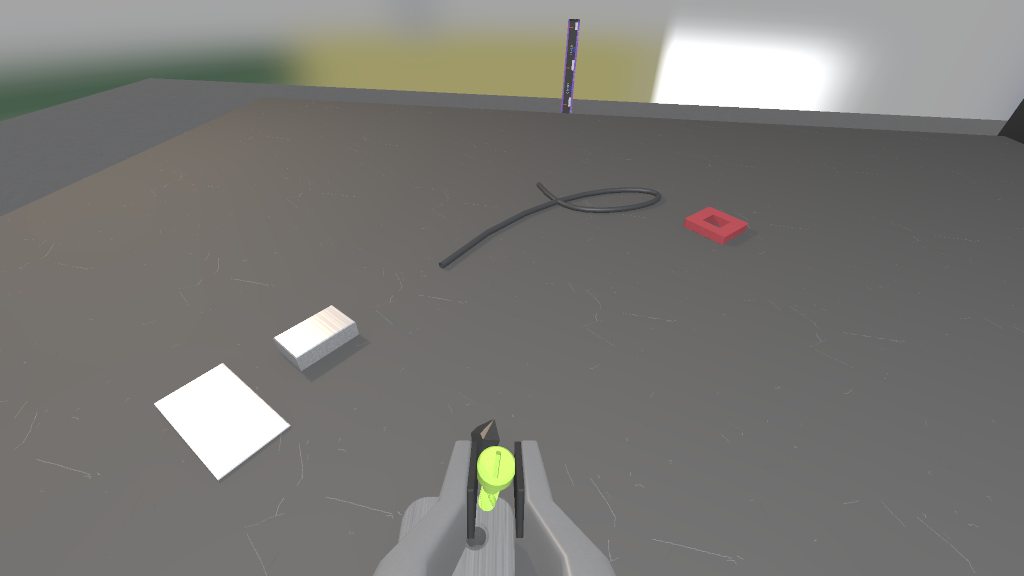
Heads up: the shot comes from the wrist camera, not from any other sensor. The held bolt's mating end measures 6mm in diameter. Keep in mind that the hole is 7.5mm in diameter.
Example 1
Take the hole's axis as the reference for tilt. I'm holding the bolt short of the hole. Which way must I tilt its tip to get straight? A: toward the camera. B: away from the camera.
A
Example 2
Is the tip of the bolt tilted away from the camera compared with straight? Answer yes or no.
yes
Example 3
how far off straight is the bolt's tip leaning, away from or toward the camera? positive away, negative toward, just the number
+7°
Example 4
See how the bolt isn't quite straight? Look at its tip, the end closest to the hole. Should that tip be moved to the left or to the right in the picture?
Right
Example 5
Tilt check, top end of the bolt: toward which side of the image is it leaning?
Right
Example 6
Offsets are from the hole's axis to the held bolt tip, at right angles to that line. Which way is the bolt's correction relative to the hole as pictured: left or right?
Left
